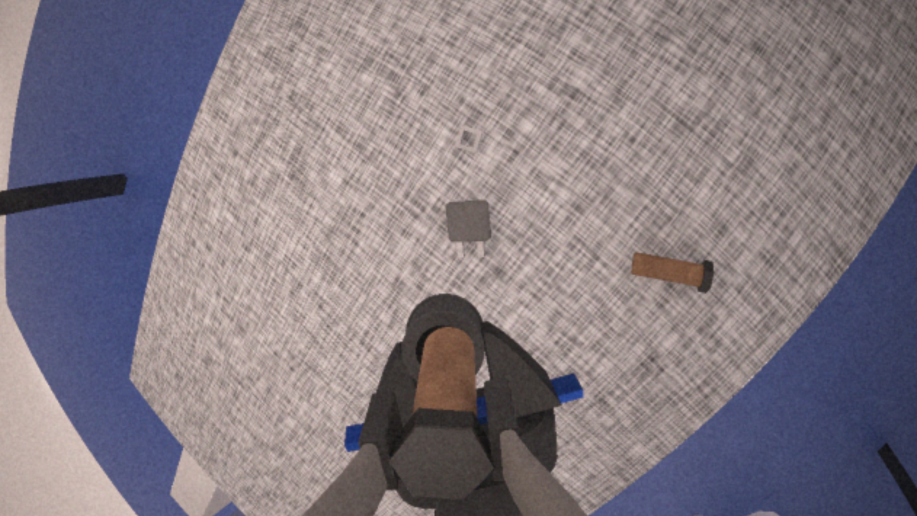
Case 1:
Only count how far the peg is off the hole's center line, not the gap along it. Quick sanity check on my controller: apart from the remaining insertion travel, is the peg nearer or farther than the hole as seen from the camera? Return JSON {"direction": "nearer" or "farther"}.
{"direction": "nearer"}
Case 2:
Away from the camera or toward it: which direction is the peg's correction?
Away from the camera.
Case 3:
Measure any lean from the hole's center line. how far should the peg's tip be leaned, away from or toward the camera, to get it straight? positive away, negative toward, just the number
+8°
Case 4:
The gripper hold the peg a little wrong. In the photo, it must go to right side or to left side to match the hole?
Left side
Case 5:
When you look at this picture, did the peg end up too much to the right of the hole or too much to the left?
right
